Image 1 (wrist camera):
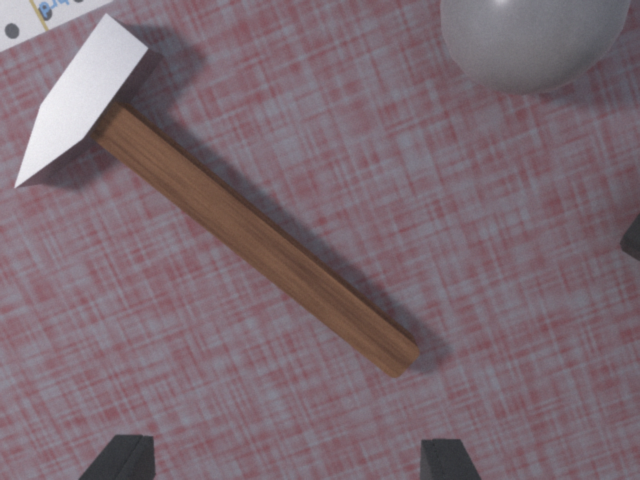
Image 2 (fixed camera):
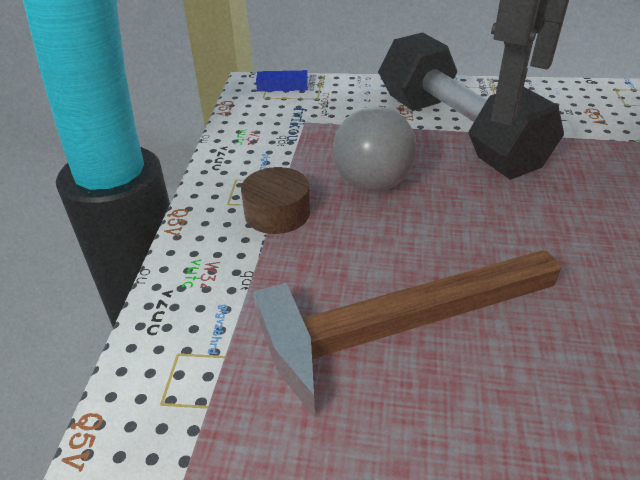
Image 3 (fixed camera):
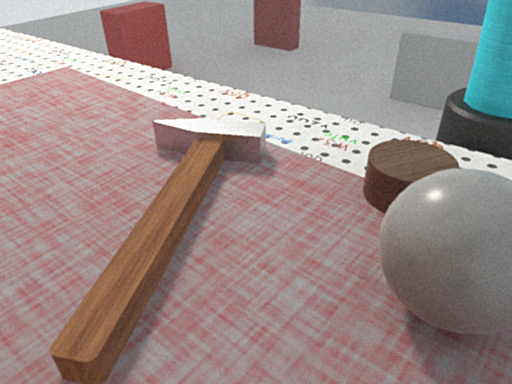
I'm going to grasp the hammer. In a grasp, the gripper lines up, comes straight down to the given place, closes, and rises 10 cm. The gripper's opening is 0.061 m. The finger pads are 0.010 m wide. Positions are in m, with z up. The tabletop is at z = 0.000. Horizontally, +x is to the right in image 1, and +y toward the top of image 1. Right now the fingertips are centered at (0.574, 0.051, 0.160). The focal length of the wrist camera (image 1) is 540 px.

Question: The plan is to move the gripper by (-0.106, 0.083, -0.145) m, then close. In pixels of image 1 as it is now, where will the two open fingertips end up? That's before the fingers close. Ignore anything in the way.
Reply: (21, 115) and (149, 115)

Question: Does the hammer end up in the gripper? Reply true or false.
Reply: true
